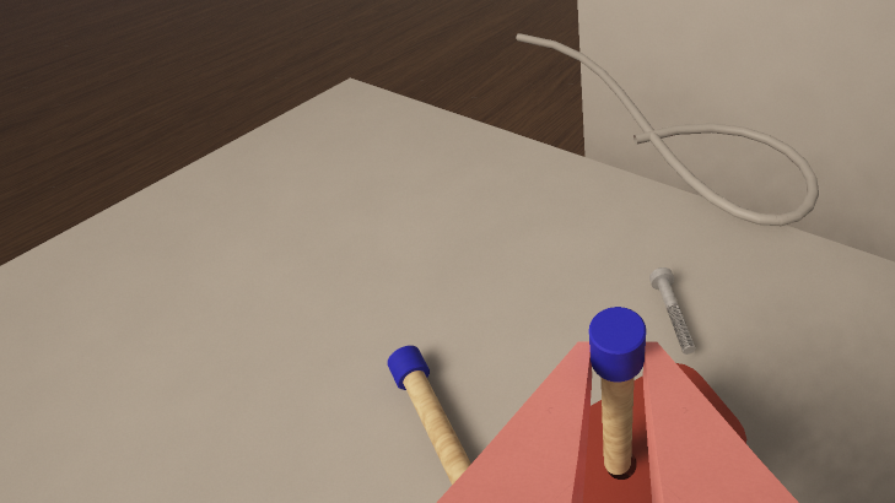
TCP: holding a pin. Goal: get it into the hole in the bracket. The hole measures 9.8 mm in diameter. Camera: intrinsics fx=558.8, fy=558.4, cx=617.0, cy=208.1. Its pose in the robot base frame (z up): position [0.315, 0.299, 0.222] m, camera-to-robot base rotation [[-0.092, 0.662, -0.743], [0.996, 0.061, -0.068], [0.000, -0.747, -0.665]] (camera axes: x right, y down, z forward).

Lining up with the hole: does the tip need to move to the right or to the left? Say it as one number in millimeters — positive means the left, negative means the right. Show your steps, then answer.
Tip at (617, 460), hole at (621, 463)
Gap along the axis ≈ 1.4 mm
Pushed straight in, it lands at (617, 462)
Its miss has a component of 3.7 px to the left
Scale that way ≈ 3.15 px/mm
Offset = 3.7 / 3.15 = 1.2 mm
=> -1.2

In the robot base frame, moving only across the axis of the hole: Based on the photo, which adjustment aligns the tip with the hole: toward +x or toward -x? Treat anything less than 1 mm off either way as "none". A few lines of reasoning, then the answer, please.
Move to the right ≈ 1.2 mm, along [-0.08, 1.00, 0.00]
Move away from the viewer ≈ -0.3 mm, along [-1.00, -0.08, 0.00]
x: 1.2 × -0.08 + -0.3 × -1.0 = 0.2 mm
=> none

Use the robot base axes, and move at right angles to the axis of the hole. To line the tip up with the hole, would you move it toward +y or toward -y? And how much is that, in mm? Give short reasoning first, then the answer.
Move to the right ≈ 1.2 mm, along [-0.08, 1.00, 0.00]
Move away from the viewer ≈ -0.3 mm, along [-1.00, -0.08, 0.00]
y: 1.2 × 1.0 + -0.3 × -0.08 = 1.2 mm
=> 1.2 mm +y

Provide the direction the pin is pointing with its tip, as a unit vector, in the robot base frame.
[0.00, 0.00, -1.00]

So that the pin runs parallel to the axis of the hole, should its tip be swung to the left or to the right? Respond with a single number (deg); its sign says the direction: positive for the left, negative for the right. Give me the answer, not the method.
0

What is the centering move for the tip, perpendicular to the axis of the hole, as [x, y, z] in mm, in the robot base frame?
[0.2, 1.2, 0.0]
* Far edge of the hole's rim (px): (621, 448)
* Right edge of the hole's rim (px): (636, 464)
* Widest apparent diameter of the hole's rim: 31 px
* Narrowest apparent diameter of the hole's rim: 31 px
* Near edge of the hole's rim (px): (621, 479)
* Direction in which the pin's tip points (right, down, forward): [0.00, 0.75, 0.67]
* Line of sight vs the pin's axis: 24°
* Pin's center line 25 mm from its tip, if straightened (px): (617, 422)
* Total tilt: 0°
